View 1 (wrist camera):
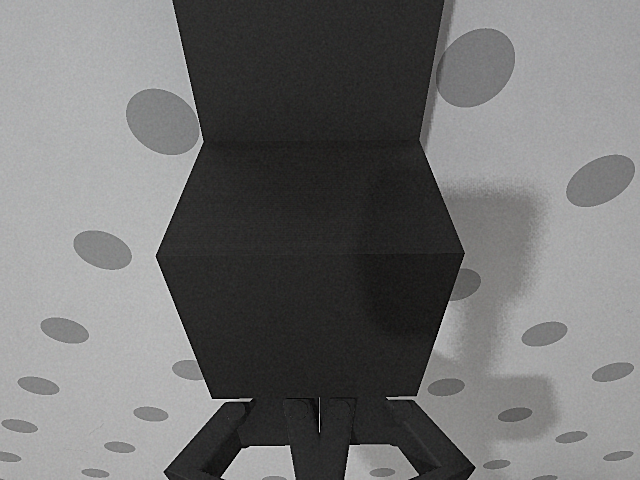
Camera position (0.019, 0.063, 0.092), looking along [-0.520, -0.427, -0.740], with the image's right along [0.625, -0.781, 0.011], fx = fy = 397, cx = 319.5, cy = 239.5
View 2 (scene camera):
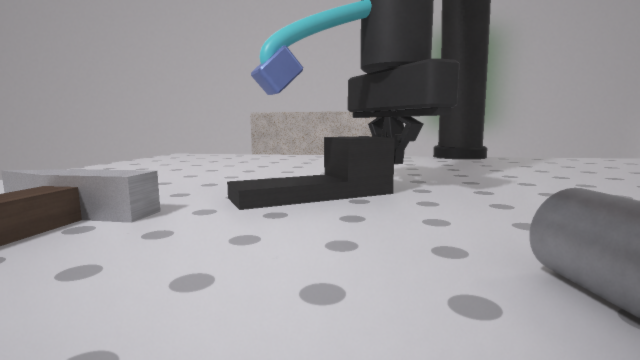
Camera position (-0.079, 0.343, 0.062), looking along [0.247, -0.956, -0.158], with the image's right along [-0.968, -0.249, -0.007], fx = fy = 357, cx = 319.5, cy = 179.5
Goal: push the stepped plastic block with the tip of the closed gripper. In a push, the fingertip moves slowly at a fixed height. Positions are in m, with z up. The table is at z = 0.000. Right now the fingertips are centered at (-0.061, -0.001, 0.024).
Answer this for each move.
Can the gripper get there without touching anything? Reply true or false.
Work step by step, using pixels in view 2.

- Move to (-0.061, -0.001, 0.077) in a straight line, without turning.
Path of the gripper's tip: (392, 163) to (394, 106)
Height above the table: 0.024 m to 0.077 m
Nothing is in the way.
Answer: true
